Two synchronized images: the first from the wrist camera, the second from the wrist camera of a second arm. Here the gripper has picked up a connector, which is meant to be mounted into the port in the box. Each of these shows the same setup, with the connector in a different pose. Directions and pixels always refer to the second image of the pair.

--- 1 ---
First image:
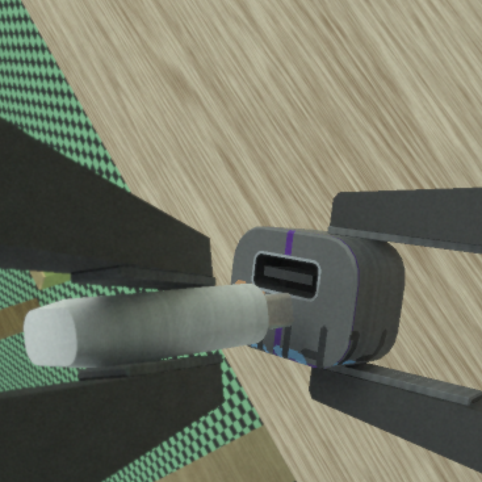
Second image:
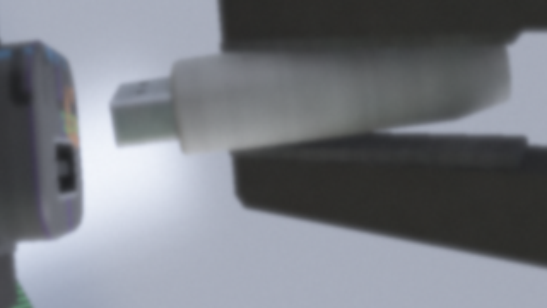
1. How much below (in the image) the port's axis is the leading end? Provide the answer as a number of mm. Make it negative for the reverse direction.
-6.5

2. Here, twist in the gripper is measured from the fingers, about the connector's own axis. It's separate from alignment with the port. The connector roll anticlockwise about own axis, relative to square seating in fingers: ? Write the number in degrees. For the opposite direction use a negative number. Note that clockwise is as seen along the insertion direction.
-3

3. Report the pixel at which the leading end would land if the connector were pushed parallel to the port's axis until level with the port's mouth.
[59, 120]

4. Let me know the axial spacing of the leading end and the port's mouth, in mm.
7.8 mm

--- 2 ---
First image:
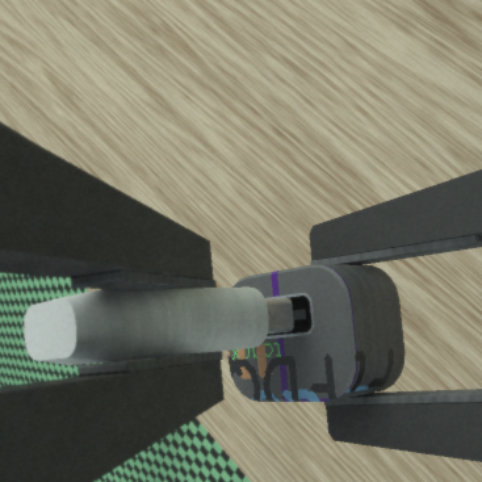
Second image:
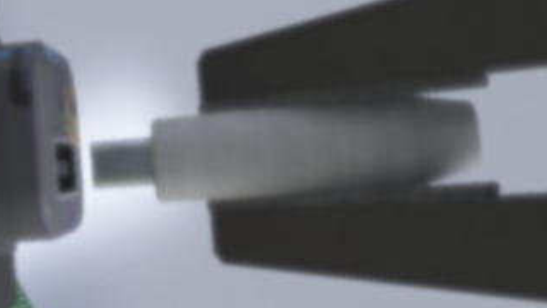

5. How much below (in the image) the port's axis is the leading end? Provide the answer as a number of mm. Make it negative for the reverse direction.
0.0

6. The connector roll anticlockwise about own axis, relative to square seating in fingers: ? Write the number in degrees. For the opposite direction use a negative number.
0

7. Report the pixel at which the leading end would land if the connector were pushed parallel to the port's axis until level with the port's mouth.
[66, 168]

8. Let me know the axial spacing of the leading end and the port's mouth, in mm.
4.4 mm

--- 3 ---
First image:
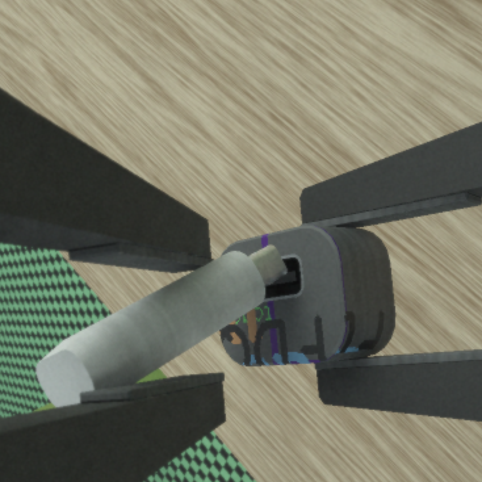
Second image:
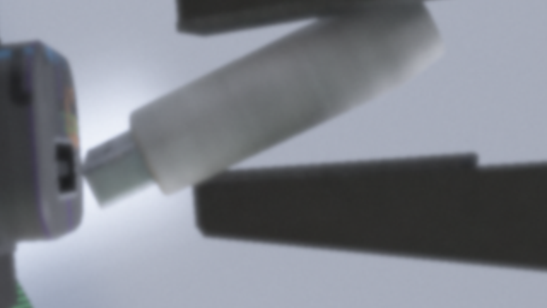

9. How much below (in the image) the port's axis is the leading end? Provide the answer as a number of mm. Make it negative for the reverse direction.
1.8

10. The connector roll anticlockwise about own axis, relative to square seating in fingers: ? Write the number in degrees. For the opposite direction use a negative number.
11

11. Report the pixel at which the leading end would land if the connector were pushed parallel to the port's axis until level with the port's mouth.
[67, 181]

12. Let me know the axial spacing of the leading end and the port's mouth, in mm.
3.6 mm

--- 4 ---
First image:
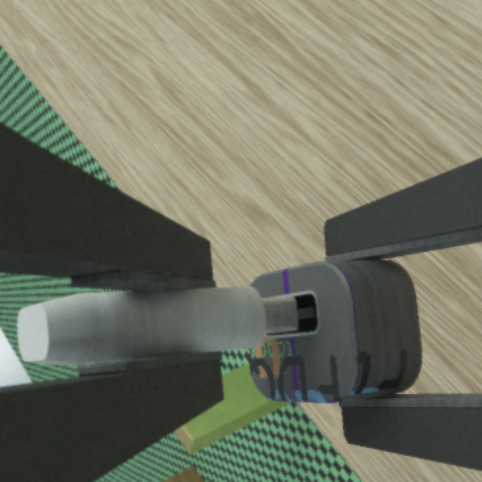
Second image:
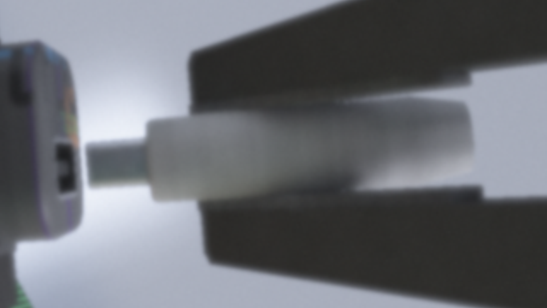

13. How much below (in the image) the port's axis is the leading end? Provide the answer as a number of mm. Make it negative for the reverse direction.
0.0

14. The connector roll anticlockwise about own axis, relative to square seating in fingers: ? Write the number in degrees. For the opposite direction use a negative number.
0

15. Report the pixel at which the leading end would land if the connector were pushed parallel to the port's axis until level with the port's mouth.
[66, 167]

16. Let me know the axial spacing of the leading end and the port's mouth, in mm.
3.8 mm

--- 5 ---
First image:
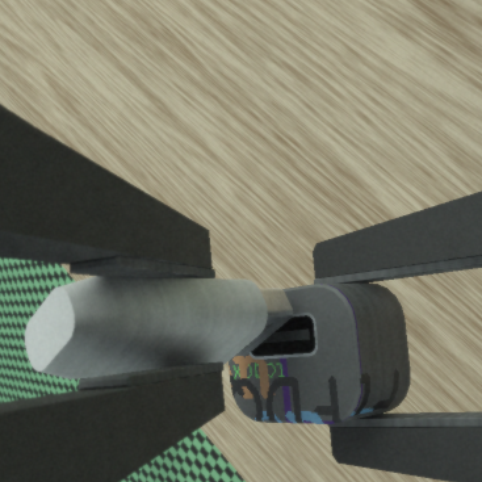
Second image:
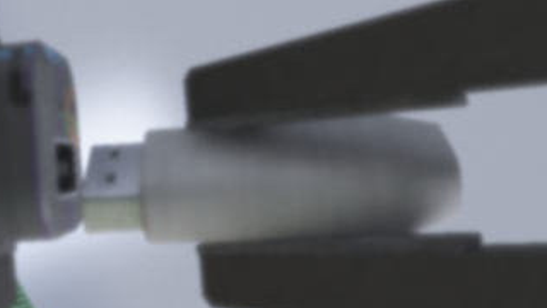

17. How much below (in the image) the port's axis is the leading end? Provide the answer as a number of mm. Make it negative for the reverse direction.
2.9

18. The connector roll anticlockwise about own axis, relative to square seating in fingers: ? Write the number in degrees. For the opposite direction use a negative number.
27

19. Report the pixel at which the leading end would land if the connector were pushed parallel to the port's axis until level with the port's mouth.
[70, 189]

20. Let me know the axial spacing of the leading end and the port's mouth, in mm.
2.5 mm
